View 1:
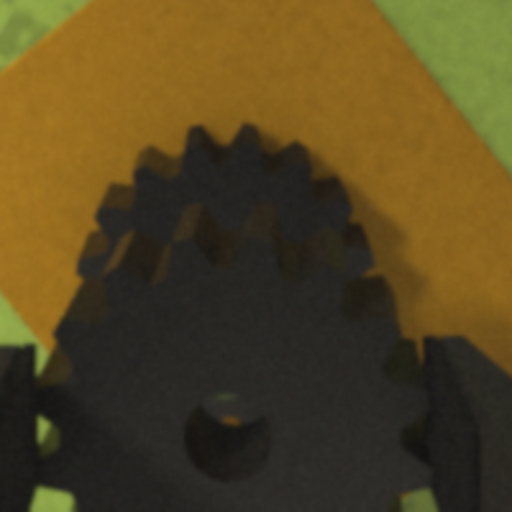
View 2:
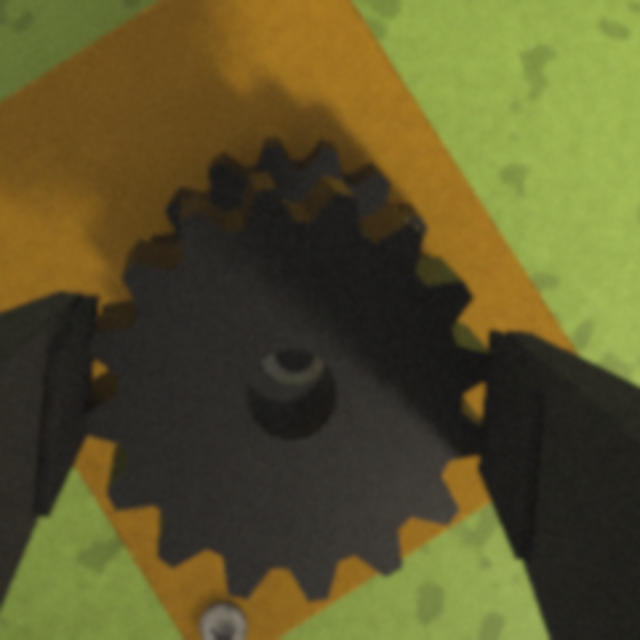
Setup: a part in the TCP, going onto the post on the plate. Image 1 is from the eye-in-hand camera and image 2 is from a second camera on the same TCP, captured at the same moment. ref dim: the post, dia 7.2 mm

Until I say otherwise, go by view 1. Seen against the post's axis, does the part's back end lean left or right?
Left

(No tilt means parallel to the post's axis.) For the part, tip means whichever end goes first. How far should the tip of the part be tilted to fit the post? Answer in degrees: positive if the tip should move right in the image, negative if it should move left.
-3.7°

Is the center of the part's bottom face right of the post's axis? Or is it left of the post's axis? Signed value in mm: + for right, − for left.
1.2

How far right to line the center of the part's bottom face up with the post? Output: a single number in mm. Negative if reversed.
-1.2

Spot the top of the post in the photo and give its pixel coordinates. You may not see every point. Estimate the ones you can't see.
(223, 370)

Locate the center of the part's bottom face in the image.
(236, 384)

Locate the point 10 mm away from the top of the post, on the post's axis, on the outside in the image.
(222, 417)

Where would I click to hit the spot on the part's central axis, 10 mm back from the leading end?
(228, 434)

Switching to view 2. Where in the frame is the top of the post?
(294, 352)

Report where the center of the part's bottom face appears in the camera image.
(282, 359)

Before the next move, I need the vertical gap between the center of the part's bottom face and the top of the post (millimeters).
3.1

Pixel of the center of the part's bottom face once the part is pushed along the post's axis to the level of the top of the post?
(282, 350)

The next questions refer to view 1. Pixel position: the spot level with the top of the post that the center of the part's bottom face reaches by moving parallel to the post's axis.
(236, 370)

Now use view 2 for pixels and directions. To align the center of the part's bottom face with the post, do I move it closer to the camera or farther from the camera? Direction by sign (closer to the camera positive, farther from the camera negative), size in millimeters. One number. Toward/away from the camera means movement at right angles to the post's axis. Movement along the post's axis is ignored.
-0.2
